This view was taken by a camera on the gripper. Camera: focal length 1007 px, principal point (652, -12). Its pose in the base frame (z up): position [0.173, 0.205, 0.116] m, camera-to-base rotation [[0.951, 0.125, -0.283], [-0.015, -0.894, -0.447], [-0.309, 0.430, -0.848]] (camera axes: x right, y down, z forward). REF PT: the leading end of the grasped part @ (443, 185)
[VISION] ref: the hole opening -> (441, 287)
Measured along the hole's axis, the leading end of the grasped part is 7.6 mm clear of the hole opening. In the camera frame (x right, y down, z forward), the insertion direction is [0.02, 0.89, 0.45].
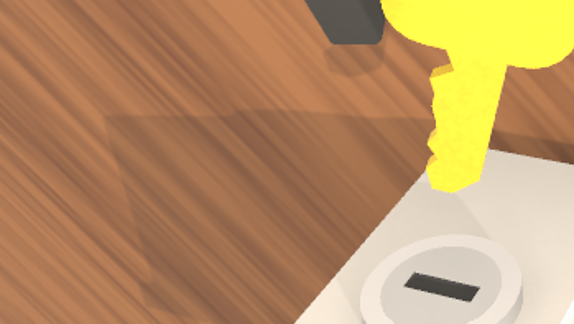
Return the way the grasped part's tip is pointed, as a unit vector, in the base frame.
[-0.28, -0.96, 0.02]

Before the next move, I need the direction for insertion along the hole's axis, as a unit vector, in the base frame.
[0.00, -1.00, 0.00]

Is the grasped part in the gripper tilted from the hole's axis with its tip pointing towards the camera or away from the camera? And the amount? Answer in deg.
8° away

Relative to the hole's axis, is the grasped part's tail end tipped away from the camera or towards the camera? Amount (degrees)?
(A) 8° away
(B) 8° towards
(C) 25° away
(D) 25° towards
B

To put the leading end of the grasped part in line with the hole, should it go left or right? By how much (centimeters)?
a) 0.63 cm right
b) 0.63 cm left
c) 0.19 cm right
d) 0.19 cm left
d

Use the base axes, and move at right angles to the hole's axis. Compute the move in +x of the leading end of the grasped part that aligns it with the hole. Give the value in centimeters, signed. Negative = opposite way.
0.37

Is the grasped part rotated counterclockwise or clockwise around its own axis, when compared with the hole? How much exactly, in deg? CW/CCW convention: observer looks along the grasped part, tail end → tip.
16° counterclockwise

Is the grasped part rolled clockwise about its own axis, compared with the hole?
no

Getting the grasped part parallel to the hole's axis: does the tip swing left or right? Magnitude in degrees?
14° right

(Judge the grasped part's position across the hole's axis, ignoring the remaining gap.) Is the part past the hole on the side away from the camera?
Yes

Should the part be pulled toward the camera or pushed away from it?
pulled

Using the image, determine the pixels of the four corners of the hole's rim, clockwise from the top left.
(414, 272), (480, 287), (470, 302), (403, 286)

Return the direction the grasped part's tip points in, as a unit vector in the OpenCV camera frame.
[-0.26, 0.83, 0.49]

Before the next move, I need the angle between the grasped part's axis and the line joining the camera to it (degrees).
47

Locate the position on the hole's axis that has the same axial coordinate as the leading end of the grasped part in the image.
(434, 237)

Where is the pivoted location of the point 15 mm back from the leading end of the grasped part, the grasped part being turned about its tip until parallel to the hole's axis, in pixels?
(430, 83)
